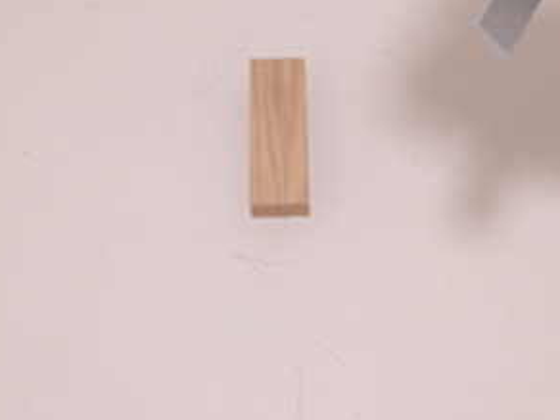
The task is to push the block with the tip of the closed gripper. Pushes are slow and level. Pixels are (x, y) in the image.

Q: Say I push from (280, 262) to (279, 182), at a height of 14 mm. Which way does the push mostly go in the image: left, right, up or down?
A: up

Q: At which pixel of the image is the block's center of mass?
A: (279, 136)

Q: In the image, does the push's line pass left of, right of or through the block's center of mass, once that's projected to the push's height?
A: Through it

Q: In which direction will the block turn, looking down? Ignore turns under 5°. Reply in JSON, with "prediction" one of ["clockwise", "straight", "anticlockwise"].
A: {"prediction": "straight"}
